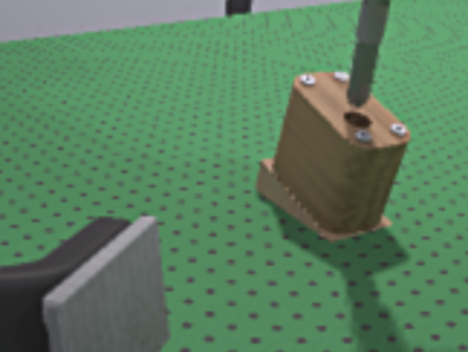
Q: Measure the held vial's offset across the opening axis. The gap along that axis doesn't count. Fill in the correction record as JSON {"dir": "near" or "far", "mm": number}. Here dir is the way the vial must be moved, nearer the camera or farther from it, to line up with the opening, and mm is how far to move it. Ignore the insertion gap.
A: {"dir": "near", "mm": 4.6}
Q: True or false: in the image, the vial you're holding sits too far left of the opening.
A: True
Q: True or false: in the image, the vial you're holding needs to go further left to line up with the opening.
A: False
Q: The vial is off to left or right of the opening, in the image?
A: Left
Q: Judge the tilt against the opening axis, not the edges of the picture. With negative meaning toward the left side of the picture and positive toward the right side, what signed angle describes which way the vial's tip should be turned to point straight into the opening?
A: -5°
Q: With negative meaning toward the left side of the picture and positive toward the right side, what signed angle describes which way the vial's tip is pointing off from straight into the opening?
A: +5°
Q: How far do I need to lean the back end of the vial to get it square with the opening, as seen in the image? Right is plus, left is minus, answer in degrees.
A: 5°
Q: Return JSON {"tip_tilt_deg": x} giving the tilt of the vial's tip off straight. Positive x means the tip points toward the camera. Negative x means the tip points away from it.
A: {"tip_tilt_deg": -7}
